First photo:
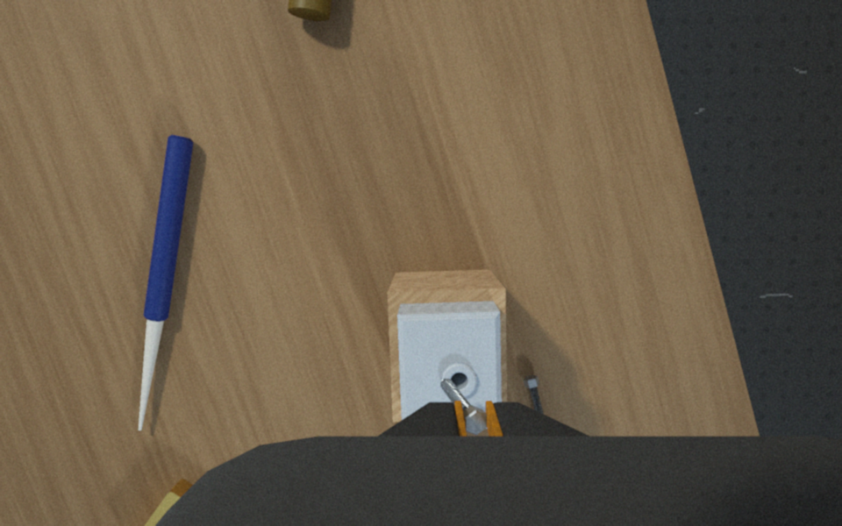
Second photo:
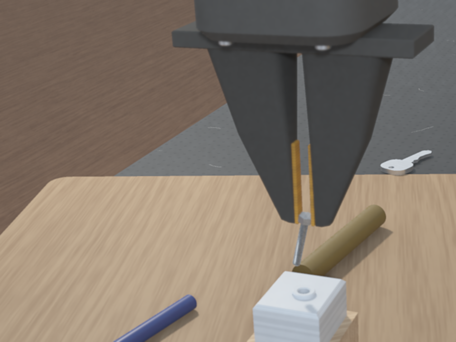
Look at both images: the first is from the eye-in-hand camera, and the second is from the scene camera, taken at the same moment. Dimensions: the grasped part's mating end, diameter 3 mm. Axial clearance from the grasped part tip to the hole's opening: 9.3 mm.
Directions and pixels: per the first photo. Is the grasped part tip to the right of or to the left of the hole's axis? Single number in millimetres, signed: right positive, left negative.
-3.3
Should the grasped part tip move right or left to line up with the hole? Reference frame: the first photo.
right
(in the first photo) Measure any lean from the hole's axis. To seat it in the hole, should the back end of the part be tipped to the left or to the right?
left
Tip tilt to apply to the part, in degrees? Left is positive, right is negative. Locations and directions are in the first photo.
-14°
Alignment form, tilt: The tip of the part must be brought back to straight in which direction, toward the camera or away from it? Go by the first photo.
The tip must be brought back 5° away from the camera.
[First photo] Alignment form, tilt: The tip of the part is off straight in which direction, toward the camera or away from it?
The tip is off straight by 5° toward the camera.
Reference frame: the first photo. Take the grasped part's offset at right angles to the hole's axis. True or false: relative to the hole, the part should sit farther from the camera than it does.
True
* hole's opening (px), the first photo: (459, 381)
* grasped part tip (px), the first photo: (445, 383)
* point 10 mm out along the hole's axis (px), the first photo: (461, 395)
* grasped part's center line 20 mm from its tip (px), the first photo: (473, 419)
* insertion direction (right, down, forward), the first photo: [0.00, -0.13, 0.99]
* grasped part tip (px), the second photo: (296, 263)
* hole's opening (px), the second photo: (303, 290)
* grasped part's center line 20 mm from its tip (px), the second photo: (305, 219)
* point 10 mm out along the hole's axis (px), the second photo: (302, 266)
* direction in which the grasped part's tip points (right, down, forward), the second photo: [-0.13, 0.86, 0.49]
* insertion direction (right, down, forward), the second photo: [0.07, 0.93, 0.35]
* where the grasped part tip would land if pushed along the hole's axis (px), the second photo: (297, 286)
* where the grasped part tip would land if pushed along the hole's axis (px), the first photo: (444, 371)
